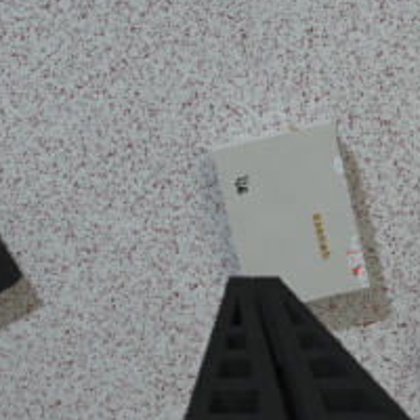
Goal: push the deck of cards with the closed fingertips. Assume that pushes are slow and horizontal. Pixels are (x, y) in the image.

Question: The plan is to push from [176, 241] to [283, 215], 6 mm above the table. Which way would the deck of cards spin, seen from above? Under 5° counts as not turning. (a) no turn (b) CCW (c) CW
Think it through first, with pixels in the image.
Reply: In the image, it goes mostly right.
The center of mass is at [289, 215].
The push's line passes through the center of mass.
Pushing right, through the center of mass, slides it with almost no turn.
Answer: a
